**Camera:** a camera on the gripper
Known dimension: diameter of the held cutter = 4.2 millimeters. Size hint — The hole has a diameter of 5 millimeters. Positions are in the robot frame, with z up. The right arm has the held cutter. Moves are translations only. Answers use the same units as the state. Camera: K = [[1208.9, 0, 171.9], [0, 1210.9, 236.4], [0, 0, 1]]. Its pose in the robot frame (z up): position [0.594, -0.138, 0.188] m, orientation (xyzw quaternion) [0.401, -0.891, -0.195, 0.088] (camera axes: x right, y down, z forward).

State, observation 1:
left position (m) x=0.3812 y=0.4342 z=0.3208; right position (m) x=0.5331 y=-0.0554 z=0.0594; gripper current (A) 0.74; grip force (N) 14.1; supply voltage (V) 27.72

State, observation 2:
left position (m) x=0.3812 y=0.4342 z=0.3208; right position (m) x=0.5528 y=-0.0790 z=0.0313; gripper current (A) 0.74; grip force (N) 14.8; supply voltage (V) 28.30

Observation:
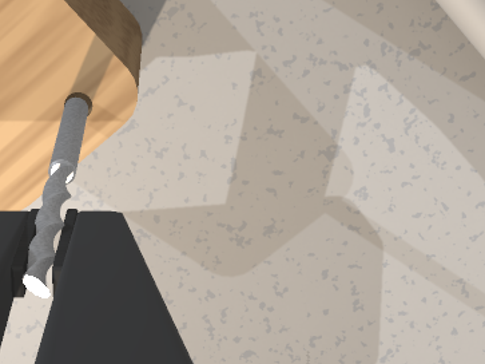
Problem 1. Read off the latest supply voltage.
28.30 V
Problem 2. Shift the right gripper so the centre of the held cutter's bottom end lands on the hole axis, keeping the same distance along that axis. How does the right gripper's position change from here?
x=-0.0002 y=-0.0001 z=0.0000
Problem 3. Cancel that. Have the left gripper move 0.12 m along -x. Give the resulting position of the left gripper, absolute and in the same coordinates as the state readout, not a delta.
x=0.2612 y=0.4342 z=0.3208
